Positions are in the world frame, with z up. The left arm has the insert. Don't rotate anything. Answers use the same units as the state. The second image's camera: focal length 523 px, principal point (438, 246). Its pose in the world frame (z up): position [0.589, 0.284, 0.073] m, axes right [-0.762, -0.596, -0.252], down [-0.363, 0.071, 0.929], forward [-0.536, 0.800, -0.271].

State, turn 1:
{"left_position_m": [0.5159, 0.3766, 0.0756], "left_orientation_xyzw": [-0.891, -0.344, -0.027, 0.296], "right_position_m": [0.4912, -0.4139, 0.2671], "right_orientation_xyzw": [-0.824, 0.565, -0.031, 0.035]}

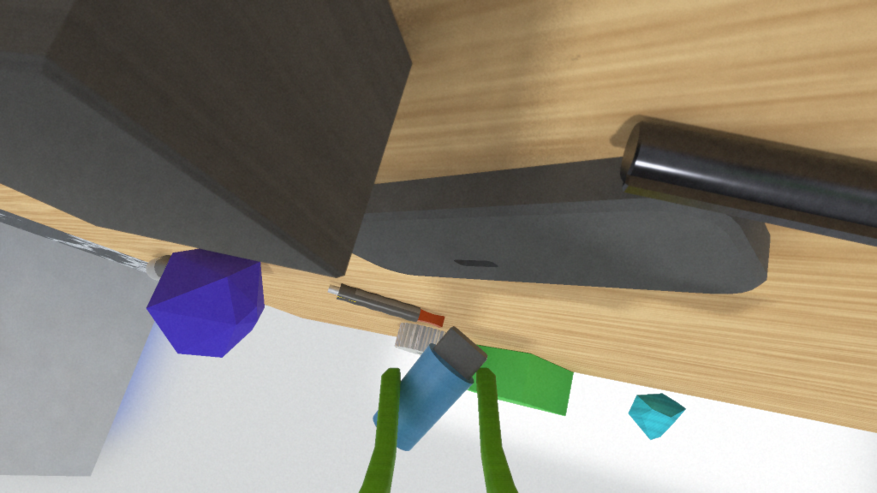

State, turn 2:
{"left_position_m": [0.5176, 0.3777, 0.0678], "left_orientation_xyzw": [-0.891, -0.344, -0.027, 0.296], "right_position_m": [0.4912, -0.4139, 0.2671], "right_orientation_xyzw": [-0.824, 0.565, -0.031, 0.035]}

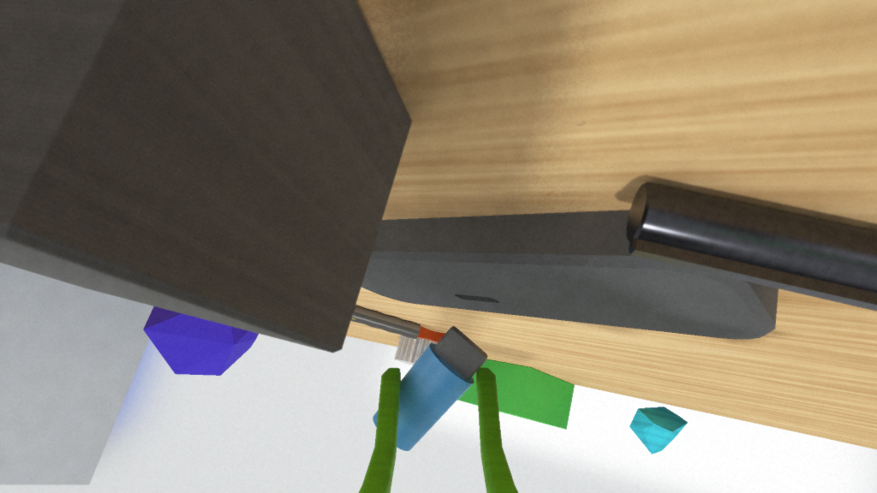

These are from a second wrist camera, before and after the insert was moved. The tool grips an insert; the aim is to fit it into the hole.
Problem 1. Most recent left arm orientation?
[-0.891, -0.344, -0.027, 0.296]
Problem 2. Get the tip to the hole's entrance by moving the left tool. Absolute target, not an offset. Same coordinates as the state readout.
[0.5173, 0.3793, 0.0580]
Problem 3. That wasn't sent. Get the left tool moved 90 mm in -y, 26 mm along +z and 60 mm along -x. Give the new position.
[0.4576, 0.2877, 0.0938]
